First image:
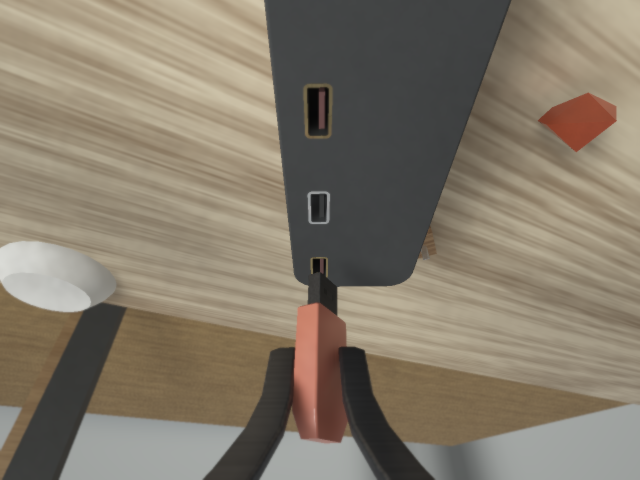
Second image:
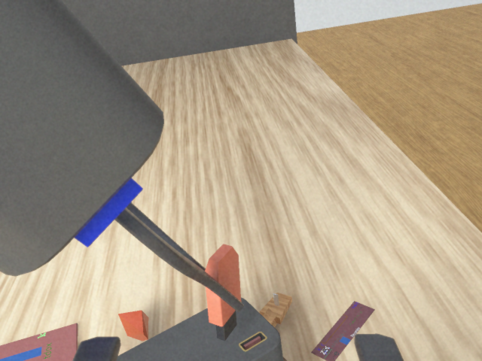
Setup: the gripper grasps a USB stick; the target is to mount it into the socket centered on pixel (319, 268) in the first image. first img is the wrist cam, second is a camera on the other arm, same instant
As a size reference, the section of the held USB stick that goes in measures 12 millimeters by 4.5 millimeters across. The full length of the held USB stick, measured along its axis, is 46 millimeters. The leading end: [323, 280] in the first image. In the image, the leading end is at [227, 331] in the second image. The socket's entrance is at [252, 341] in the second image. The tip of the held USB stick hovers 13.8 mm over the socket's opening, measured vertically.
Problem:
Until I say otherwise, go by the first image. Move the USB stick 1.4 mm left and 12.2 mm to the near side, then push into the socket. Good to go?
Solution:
No. That move goes the wrong way. Tilt the USB stick's back end 4.9 deg to the near side, pivoting on its leading end. Roll it 29.4 deg clockwise, as seen from its back end. Shift the USB stick 1.4 mm left and 12.2 mm to the far side. Then guide it straight in.
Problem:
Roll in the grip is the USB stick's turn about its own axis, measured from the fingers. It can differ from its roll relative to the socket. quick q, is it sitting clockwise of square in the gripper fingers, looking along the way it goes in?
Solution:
no
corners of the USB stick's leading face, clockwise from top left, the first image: [308, 274], [320, 271], [337, 286], [326, 289]
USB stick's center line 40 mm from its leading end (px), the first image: [321, 413]
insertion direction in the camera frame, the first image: [-0.01, -0.77, 0.64]
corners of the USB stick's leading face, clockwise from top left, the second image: [229, 322], [237, 325], [224, 341], [216, 338]
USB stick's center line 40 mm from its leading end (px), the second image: [221, 264]
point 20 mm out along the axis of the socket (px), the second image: [248, 311]
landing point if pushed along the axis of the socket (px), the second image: [231, 351]
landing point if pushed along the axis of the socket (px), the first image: [322, 248]
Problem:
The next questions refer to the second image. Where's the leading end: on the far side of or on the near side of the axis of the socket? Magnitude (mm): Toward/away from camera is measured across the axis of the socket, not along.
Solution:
near side, 4.0 mm
